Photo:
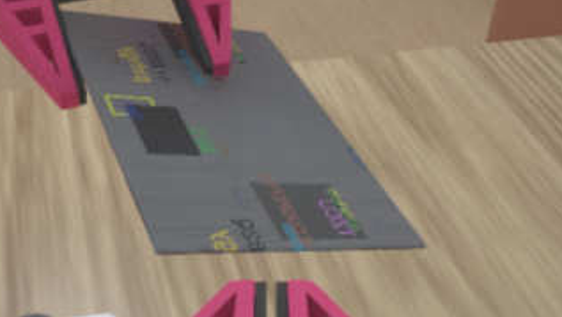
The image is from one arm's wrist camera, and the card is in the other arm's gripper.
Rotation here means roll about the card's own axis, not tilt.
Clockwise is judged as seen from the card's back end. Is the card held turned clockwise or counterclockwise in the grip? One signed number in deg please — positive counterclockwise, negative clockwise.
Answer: 17

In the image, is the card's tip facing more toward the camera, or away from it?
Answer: toward

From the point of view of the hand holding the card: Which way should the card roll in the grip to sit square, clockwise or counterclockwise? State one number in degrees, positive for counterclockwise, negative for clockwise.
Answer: -17
